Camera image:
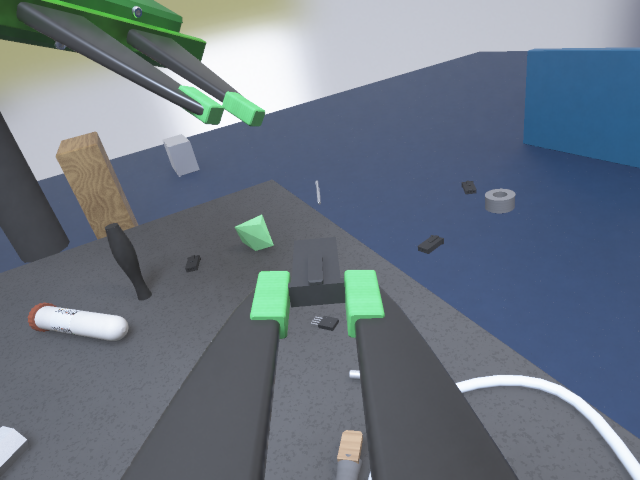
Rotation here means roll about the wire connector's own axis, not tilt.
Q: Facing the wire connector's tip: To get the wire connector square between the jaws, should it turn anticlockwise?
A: Yes
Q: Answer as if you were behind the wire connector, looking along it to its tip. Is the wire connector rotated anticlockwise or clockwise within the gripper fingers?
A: Anticlockwise
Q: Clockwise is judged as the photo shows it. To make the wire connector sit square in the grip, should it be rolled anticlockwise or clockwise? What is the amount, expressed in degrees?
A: Clockwise, 4.3°
